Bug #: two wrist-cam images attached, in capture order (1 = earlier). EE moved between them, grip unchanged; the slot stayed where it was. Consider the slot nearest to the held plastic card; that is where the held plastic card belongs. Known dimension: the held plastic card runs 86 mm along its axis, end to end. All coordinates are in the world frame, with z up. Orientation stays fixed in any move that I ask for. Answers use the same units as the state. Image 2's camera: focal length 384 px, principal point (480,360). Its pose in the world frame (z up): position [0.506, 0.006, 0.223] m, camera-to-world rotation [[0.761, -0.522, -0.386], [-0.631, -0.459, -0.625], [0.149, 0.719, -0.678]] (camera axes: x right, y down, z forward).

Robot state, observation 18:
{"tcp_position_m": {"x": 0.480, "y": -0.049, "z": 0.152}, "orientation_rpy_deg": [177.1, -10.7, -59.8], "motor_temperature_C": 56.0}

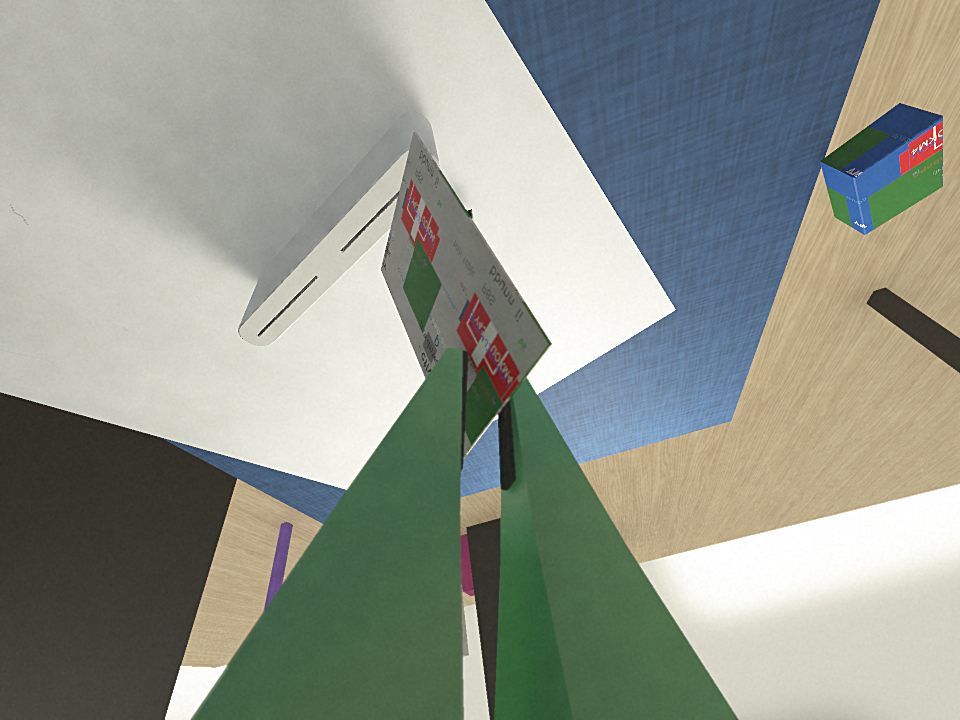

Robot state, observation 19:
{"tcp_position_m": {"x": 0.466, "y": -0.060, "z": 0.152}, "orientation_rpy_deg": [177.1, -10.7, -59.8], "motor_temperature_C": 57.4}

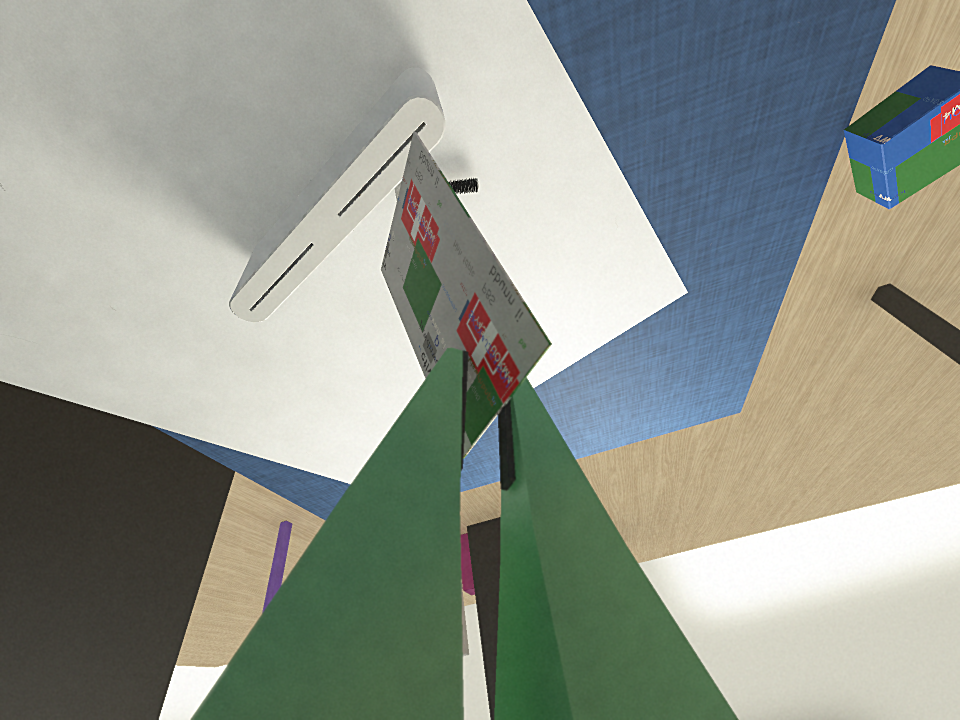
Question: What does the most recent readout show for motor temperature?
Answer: 57.4 C
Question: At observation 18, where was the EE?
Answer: {"x": 0.480, "y": -0.049, "z": 0.152}
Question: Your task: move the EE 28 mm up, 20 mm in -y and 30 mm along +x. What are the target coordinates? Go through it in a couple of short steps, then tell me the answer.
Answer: Now at {"x": 0.466, "y": -0.060, "z": 0.152}
Move by {"x": 0.030, "y": -0.020, "z": 0.028}
x: 0.466 + 0.030 = 0.496
y: -0.060 - 0.020 = -0.080
z: 0.152 + 0.028 = 0.180
Answer: {"x": 0.496, "y": -0.080, "z": 0.180}
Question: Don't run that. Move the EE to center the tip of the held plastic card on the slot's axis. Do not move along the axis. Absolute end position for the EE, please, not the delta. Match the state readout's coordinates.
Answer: {"x": 0.460, "y": -0.056, "z": 0.152}
